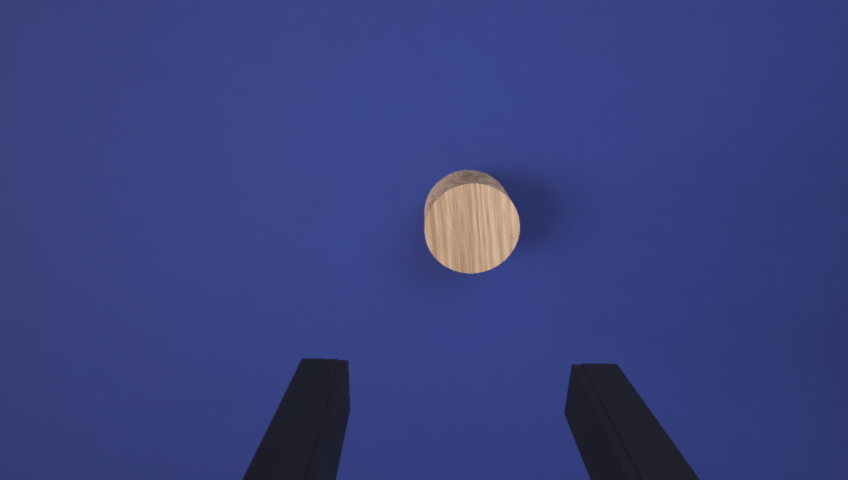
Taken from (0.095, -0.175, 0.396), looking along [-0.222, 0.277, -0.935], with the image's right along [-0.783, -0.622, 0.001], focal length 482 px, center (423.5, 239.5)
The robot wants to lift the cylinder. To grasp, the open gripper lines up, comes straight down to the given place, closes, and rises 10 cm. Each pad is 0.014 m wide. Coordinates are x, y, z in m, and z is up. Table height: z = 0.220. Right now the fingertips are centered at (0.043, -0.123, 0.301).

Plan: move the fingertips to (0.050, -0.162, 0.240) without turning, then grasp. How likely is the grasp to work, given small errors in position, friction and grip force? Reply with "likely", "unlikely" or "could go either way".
unlikely
